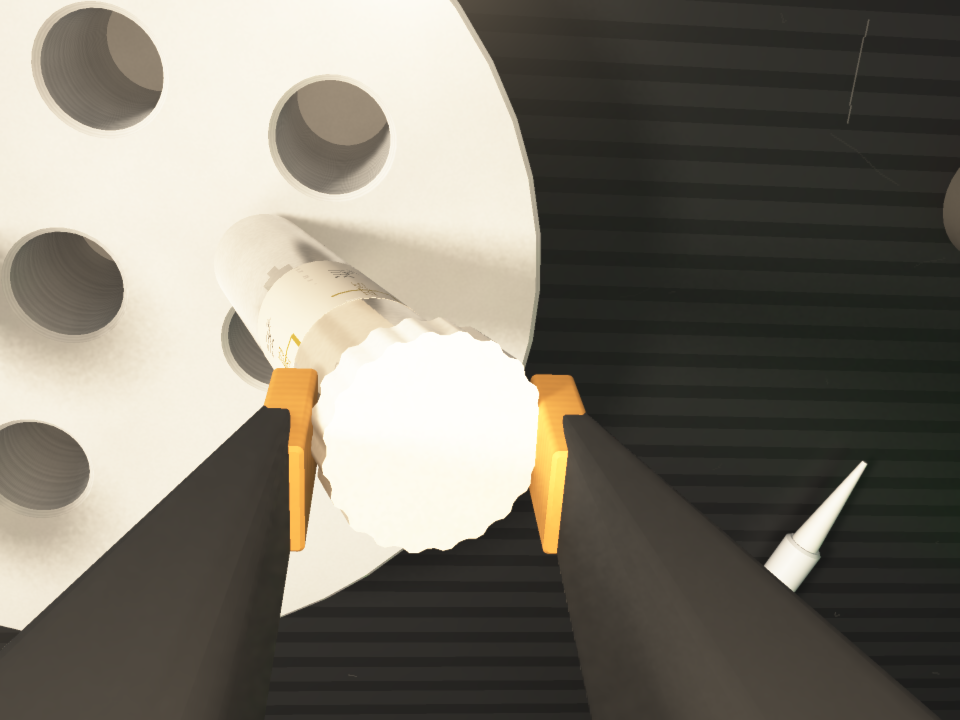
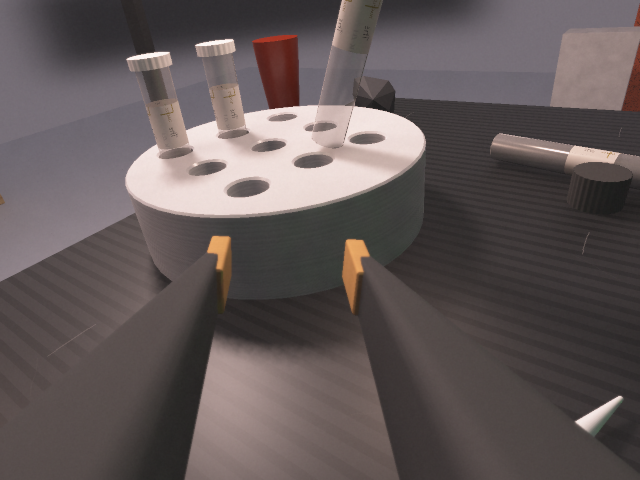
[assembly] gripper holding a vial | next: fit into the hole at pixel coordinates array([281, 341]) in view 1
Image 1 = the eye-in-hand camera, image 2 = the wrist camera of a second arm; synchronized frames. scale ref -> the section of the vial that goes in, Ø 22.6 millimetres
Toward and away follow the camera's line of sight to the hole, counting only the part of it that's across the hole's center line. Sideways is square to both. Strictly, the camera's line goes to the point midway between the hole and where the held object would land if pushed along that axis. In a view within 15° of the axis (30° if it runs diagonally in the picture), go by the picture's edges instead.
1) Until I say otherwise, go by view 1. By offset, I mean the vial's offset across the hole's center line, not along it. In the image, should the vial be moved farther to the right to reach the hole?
Yes
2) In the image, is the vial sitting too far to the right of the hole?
No
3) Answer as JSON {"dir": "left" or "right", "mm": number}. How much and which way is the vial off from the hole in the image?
{"dir": "left", "mm": 9}
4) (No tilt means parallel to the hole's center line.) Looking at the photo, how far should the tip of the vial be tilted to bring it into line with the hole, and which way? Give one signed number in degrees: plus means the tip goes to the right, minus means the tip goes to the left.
13°
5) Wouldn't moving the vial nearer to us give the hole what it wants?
No
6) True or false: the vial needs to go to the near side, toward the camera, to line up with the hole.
False
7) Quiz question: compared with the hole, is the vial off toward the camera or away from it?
Toward it
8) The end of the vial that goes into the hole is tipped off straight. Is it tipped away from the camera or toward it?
away
